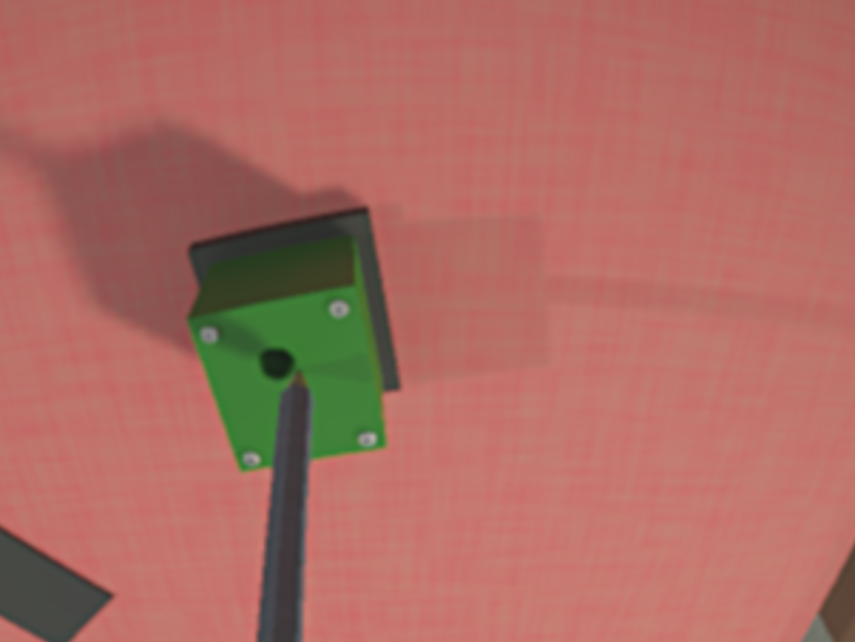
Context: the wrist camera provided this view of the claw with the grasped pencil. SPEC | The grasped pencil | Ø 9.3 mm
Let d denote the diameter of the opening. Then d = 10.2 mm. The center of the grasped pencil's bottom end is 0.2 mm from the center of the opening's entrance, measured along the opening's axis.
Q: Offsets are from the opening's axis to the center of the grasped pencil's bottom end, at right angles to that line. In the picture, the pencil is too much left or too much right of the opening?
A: Too much right

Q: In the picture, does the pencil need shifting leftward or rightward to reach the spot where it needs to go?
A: It needs shifting leftward.

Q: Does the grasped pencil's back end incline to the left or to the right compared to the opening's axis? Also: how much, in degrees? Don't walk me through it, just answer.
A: 1° right

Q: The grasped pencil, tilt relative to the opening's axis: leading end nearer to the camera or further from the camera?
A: Nearer
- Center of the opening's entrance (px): (276, 364)
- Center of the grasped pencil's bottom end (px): (299, 370)
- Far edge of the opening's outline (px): (274, 379)
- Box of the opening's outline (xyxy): [258, 348, 294, 380]
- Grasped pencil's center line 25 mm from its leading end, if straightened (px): (294, 418)
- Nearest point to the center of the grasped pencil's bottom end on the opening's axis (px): (276, 364)
